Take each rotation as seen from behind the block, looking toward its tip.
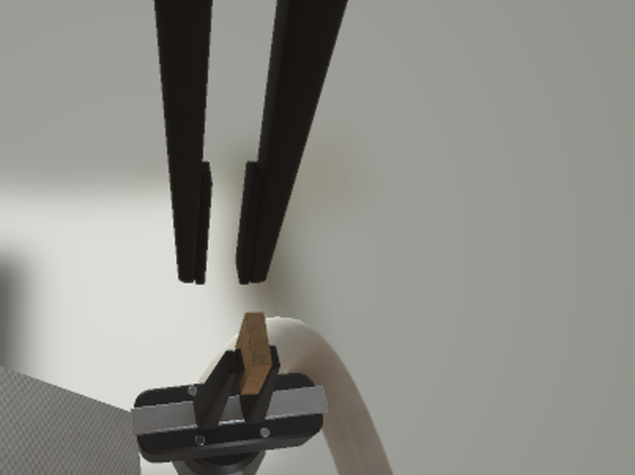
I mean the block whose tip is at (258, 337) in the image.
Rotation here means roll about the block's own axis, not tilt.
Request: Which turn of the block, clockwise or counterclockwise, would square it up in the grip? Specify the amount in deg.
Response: Clockwise, 4°
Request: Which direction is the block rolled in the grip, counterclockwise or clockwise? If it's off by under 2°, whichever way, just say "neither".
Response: Counterclockwise
